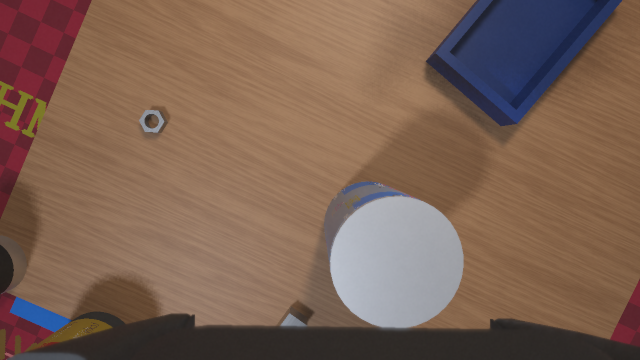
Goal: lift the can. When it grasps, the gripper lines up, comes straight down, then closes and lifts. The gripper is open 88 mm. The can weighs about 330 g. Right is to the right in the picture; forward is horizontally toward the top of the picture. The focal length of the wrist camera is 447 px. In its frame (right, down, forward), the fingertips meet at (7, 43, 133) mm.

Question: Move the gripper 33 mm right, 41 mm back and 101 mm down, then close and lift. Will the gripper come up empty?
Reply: Yes.

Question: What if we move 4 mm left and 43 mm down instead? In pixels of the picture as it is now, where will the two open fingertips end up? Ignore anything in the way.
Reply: (214, 280) and (437, 284)
